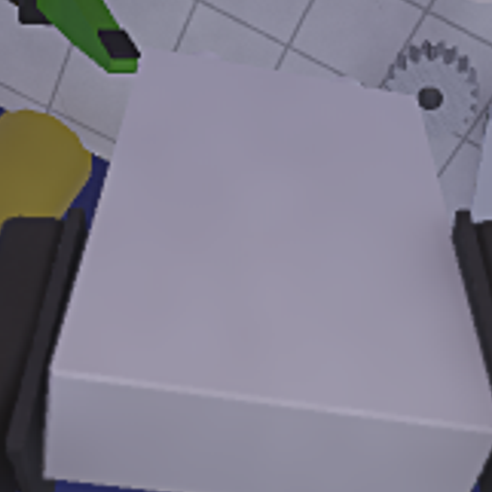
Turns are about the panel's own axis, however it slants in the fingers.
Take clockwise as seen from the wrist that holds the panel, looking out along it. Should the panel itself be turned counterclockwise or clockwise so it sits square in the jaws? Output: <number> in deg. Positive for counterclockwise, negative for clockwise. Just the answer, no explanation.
11
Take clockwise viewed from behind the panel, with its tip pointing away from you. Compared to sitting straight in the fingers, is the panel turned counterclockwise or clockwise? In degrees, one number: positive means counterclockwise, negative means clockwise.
-11
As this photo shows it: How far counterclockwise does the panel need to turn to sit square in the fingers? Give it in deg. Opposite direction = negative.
11
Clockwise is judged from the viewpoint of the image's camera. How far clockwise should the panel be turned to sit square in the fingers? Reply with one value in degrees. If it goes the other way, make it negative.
-11
